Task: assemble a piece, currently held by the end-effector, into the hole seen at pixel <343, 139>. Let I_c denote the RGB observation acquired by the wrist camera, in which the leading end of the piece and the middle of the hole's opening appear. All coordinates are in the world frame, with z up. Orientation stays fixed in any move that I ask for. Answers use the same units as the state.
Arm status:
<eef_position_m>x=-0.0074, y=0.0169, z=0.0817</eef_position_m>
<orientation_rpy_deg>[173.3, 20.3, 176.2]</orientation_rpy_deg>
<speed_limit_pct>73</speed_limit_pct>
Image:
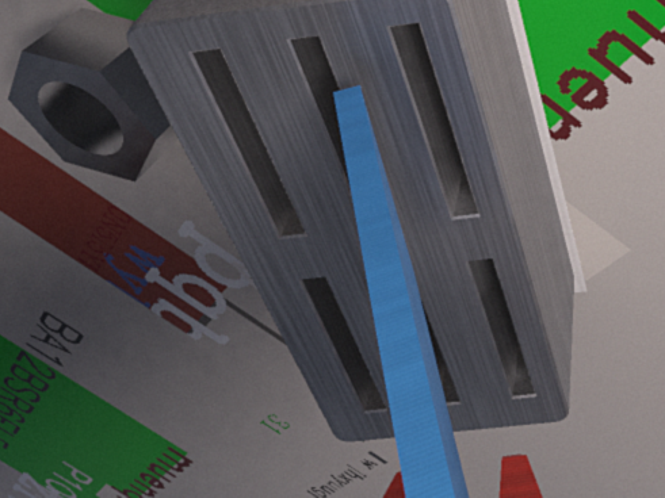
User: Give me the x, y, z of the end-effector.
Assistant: x=-0.0074, y=0.0169, z=0.0817
